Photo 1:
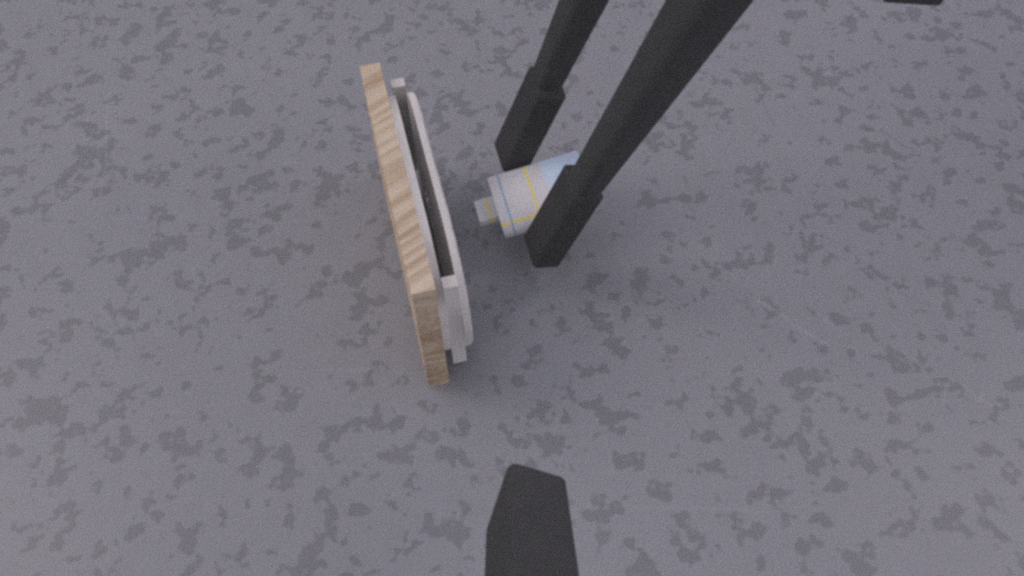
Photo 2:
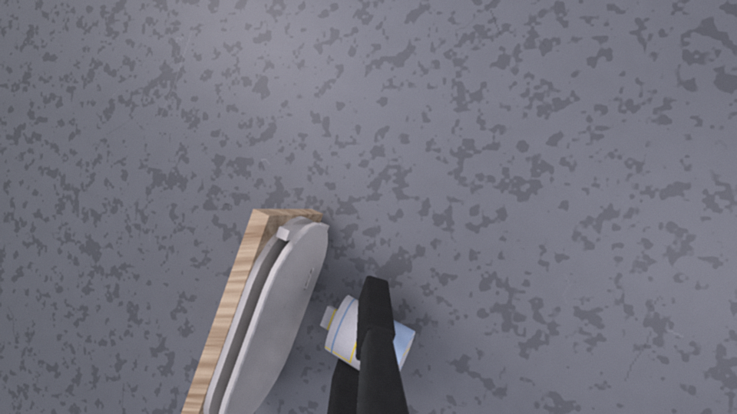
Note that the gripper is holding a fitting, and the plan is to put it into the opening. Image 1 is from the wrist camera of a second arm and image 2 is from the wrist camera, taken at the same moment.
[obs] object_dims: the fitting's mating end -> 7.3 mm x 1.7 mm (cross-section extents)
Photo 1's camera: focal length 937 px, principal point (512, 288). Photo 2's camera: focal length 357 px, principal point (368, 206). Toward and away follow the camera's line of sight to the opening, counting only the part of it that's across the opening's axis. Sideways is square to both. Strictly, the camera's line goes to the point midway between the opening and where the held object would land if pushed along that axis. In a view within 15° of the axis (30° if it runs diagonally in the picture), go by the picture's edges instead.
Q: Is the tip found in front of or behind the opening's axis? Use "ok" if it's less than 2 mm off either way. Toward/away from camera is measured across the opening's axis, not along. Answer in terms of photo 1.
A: in front

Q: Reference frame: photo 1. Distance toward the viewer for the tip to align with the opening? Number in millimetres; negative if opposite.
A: -5.8

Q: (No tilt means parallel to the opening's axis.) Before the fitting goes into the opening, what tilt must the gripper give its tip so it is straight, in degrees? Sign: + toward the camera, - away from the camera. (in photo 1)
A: +7.0°

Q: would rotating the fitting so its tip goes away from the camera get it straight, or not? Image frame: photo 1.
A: no

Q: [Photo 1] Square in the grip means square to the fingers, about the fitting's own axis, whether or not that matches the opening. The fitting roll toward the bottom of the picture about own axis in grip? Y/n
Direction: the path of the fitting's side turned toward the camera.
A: no

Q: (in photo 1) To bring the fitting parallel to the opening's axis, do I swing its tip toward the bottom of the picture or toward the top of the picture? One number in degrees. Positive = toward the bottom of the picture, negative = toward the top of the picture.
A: -5.6

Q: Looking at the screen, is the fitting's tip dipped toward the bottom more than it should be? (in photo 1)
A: Yes

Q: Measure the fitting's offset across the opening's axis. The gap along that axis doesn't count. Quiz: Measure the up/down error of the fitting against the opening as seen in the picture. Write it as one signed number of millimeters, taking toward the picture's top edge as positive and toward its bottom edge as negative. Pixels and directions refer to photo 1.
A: -6.8 mm

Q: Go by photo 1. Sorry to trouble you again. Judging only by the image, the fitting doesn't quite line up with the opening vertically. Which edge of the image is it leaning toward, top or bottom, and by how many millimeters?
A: Bottom, 6.8 mm

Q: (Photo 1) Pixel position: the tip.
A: (477, 213)

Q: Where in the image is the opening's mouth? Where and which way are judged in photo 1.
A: (433, 196)

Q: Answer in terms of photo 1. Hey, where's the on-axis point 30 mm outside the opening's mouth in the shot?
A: (542, 174)

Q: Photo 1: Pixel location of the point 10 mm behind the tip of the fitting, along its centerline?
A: (513, 202)

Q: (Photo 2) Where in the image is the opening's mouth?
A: (308, 279)

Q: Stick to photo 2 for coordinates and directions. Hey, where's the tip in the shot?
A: (324, 315)

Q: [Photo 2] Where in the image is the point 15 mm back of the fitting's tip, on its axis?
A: (361, 336)

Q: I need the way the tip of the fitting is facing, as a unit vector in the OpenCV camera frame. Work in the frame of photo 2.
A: [-0.85, -0.36, 0.37]

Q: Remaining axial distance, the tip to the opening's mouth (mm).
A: 9.9 mm

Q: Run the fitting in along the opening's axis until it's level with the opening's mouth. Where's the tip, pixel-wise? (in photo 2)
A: (299, 302)

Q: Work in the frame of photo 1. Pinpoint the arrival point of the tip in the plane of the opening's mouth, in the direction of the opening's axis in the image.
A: (440, 221)

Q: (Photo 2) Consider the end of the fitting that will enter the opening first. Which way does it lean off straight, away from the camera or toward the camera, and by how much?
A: Away from the camera, 8.3°

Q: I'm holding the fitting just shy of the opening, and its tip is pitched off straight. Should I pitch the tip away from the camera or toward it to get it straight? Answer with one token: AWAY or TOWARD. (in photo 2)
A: TOWARD
